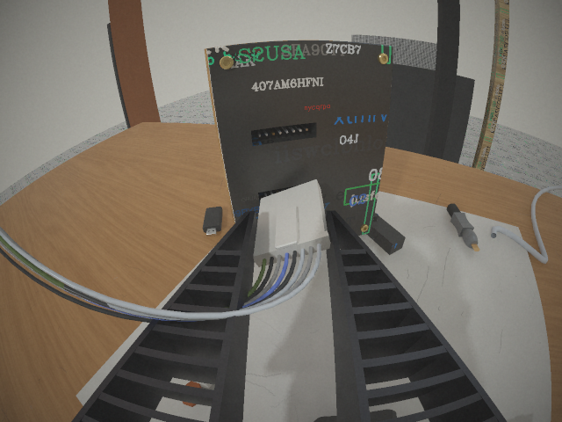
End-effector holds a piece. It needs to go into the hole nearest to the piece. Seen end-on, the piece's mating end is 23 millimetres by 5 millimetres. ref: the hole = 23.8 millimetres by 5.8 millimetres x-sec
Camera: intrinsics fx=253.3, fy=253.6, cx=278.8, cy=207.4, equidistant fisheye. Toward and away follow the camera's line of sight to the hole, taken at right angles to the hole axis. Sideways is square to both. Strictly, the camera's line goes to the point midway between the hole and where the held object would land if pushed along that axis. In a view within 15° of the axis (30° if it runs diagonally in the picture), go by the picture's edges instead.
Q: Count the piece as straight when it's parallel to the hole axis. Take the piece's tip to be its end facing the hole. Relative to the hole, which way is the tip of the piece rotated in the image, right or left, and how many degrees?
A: Right, 16 degrees
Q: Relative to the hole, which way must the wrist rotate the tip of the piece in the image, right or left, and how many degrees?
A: Left, 16 degrees
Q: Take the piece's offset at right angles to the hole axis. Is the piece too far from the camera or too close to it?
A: Too close to the camera, by 2.0 mm.
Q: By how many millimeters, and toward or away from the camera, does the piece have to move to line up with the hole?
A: 2.0 mm away from the camera.
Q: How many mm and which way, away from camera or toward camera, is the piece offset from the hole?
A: 2.0 mm toward the camera.
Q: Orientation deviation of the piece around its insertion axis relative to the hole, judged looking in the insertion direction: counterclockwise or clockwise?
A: counterclockwise
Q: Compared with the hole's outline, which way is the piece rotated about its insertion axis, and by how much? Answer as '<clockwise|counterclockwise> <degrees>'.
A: counterclockwise 21
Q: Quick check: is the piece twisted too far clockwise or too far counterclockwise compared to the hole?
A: counterclockwise
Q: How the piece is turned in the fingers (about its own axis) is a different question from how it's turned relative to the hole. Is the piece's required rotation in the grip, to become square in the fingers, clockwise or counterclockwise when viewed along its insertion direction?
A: Clockwise
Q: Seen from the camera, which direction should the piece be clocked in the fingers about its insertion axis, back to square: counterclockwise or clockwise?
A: clockwise
